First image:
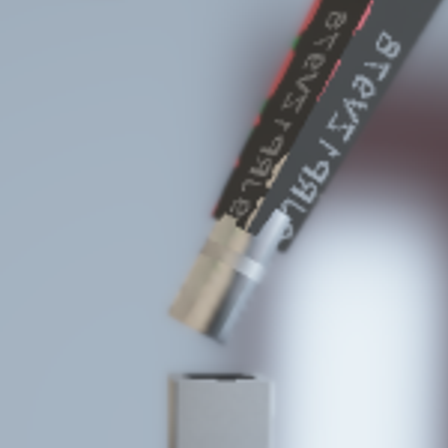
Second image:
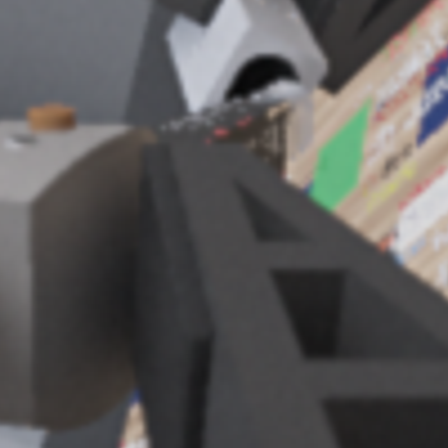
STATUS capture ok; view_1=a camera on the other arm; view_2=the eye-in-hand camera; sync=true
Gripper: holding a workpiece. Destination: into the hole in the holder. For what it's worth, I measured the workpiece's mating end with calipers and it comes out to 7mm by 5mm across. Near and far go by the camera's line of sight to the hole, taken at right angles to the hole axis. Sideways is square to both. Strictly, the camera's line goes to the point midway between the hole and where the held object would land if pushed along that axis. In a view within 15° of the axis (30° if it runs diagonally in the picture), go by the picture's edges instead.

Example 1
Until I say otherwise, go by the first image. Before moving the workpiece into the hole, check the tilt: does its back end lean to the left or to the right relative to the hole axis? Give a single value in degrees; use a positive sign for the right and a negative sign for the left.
27.8
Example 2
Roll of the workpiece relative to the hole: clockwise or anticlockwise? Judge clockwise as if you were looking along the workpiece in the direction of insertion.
anticlockwise
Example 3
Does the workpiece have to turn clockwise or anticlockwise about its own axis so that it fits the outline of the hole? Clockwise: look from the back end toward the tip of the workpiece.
clockwise
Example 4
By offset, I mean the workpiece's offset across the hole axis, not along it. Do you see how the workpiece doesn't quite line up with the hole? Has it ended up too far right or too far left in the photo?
It's ended up too far left.
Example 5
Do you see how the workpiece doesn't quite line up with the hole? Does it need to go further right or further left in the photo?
It needs to go further right.
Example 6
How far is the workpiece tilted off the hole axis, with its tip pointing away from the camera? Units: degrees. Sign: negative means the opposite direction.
-2.5
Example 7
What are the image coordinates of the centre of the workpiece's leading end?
(195, 330)
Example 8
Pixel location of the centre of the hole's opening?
(219, 376)
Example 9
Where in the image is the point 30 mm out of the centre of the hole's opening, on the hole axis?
(222, 47)
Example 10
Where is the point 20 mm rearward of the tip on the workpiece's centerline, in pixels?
(300, 138)
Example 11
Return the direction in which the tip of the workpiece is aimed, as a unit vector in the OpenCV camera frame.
[-0.48, 0.88, 0.09]
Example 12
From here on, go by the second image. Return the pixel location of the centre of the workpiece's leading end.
(288, 119)
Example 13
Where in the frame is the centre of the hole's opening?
(260, 94)
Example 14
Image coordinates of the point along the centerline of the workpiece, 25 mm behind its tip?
(208, 168)
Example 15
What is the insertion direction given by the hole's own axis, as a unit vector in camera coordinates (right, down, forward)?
[0.00, -0.35, 0.94]
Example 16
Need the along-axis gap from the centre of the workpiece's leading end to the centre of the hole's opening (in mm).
4
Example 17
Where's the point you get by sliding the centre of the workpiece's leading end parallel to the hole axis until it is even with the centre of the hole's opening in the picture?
(281, 102)
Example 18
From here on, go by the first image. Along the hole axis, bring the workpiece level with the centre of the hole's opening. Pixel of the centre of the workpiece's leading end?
(194, 376)
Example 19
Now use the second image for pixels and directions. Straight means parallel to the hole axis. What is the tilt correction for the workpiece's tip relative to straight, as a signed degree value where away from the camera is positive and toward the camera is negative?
-22.2°
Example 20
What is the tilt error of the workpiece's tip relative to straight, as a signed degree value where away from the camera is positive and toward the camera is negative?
+22.2°
